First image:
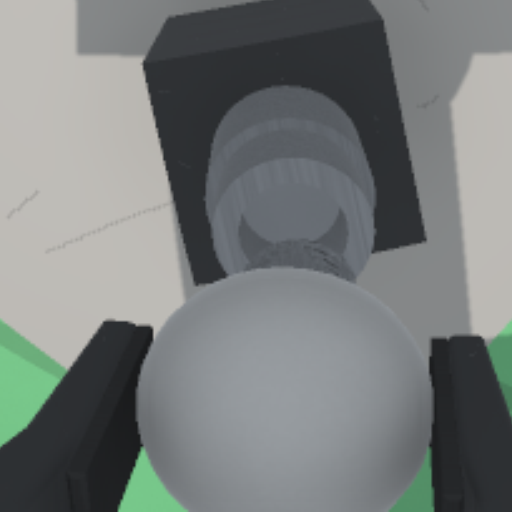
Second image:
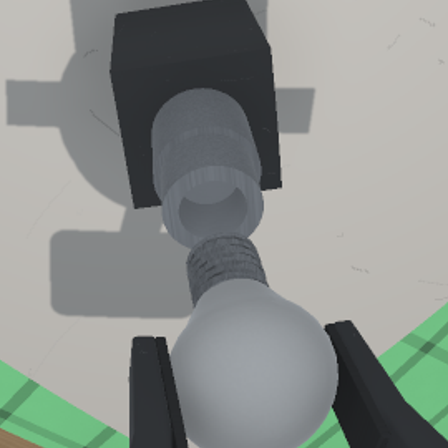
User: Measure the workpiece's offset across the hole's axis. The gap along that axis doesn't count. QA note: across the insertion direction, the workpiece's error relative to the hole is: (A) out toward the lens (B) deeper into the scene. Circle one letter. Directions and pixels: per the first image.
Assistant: B

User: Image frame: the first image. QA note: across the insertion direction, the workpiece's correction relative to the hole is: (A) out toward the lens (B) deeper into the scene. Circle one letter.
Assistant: A

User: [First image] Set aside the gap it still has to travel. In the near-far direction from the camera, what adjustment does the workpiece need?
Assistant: Move it nearer the camera.

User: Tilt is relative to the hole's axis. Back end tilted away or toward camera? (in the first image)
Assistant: toward

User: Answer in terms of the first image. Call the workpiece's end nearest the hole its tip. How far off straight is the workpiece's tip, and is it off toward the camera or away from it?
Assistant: 2°, away from the camera

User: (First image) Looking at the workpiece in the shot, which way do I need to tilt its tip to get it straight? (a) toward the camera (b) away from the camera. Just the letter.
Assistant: a

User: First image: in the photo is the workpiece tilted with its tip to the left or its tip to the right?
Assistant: right
